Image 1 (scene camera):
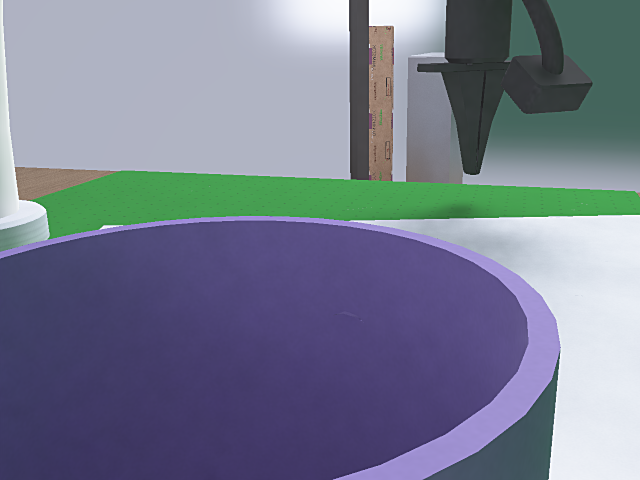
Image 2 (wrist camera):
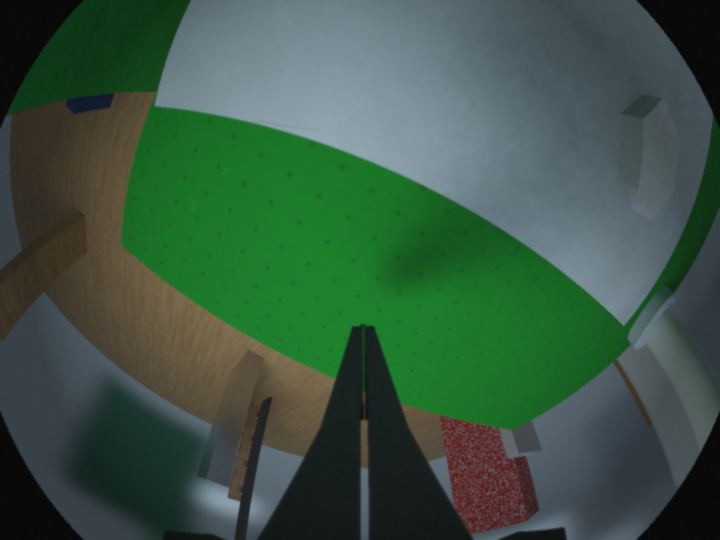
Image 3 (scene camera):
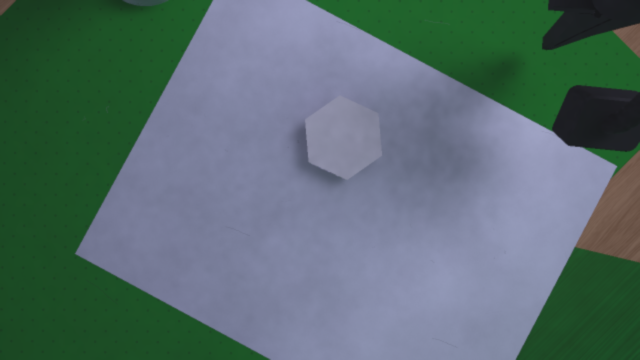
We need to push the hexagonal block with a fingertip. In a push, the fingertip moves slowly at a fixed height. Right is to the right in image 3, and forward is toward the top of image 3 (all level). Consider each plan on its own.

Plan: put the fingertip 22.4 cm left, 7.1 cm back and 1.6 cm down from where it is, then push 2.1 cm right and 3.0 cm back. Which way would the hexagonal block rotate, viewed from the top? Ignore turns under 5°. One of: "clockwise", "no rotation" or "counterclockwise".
counterclockwise

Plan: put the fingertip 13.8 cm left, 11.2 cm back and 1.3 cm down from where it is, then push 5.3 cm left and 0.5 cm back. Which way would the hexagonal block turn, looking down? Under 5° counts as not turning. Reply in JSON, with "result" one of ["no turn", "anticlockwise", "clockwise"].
{"result": "clockwise"}

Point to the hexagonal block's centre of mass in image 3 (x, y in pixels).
[342, 138]

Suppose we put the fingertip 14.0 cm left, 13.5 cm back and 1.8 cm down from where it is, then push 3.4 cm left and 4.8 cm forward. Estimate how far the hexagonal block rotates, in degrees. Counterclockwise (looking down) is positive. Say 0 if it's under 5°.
0

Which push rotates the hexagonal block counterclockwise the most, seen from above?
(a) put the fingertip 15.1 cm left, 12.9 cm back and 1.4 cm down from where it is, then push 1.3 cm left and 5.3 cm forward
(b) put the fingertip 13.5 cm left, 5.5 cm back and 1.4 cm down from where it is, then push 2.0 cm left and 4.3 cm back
(a)

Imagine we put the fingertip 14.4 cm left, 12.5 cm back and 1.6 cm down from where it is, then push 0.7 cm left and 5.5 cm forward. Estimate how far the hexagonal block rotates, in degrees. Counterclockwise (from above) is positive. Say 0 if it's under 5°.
39

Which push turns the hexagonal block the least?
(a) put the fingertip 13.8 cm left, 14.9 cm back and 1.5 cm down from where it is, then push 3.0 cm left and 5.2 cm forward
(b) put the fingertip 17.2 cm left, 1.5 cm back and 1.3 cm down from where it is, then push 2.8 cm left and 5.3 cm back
(a)

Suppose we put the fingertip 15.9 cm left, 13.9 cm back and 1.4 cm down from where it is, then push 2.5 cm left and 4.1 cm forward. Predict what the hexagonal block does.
It slides, and turns clockwise by about 20° (seen from above).

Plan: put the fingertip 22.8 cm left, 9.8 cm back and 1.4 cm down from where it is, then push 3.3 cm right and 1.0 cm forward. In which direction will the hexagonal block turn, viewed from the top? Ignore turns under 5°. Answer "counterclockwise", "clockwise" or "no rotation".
no rotation
